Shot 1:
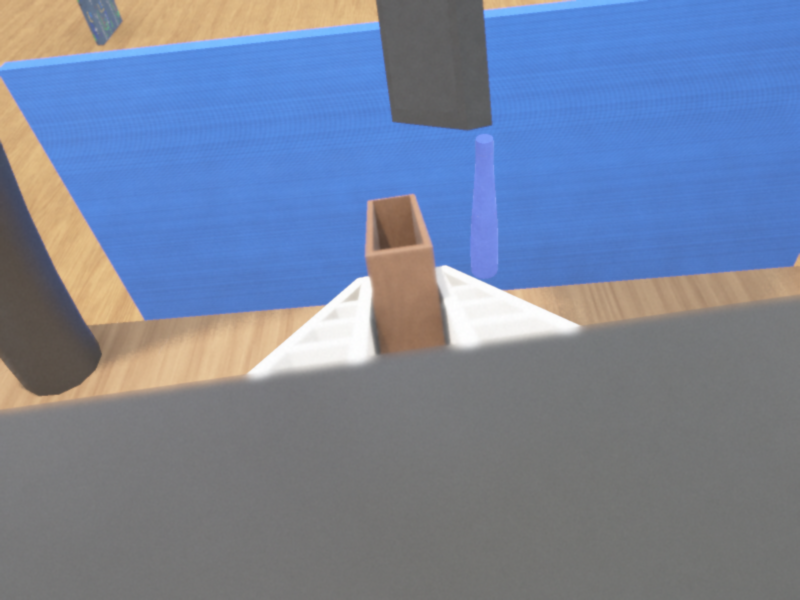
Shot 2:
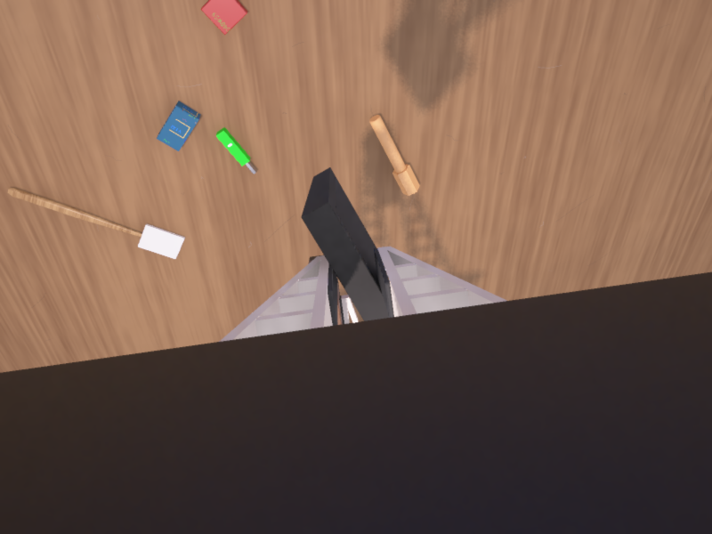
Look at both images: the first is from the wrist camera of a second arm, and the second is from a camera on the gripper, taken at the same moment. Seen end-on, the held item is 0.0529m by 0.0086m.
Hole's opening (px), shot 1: [394, 218]
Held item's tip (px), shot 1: [437, 123]
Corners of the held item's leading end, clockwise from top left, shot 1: [392, 122], [413, 118], [492, 125], [467, 130]
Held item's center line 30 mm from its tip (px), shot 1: [426, 25]
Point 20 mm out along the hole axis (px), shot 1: [382, 138]
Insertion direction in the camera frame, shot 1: [0.14, 0.93, 0.35]
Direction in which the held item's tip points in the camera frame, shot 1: [0.13, 0.91, 0.38]
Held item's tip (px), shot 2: [351, 222]
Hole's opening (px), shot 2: [327, 329]
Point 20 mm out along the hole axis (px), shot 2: [327, 343]
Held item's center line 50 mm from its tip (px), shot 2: [355, 249]
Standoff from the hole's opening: 16.8 mm
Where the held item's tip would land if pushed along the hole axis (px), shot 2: [350, 217]
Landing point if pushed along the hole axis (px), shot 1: [442, 174]
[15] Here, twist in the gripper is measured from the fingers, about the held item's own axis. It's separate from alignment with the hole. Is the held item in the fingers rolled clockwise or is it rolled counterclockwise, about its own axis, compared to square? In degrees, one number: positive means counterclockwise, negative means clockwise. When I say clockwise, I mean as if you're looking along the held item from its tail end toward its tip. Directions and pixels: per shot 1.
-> 22
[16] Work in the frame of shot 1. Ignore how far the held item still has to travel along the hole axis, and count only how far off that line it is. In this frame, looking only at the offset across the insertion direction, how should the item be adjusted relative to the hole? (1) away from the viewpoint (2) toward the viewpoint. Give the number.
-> 2
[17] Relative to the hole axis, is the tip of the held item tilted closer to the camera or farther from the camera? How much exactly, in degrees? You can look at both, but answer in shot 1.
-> Farther, 2°
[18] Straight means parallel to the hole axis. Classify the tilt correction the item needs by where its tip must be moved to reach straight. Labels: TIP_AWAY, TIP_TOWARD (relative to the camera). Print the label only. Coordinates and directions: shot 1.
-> TIP_TOWARD
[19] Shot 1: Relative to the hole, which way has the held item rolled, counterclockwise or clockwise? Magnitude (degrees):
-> Counterclockwise, 23°
